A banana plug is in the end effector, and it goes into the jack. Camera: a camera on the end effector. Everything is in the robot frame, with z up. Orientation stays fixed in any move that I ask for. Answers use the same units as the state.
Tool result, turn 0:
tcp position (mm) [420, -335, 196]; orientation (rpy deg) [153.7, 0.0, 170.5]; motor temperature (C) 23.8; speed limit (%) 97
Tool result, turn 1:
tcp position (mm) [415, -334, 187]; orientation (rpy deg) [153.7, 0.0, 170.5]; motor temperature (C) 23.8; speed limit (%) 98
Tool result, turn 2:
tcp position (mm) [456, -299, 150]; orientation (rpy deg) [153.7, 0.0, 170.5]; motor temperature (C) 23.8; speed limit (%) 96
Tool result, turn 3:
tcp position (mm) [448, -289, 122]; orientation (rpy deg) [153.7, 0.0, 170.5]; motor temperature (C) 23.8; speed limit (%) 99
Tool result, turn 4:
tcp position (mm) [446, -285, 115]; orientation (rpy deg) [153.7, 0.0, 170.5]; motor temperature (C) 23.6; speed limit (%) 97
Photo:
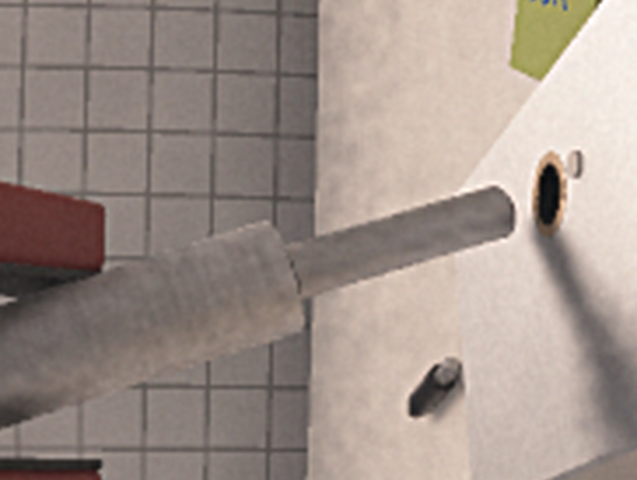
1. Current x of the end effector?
446 mm
